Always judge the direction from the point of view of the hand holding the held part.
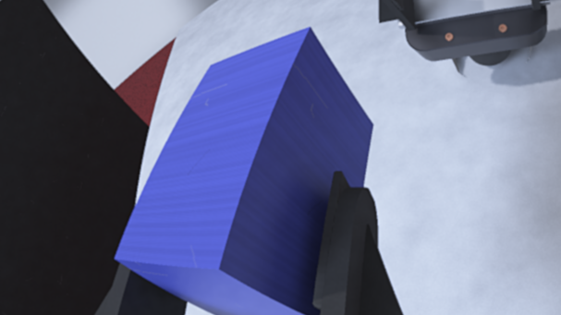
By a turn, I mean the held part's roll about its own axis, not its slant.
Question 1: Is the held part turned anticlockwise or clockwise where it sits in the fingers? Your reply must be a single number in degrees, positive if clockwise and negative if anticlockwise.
-15.4
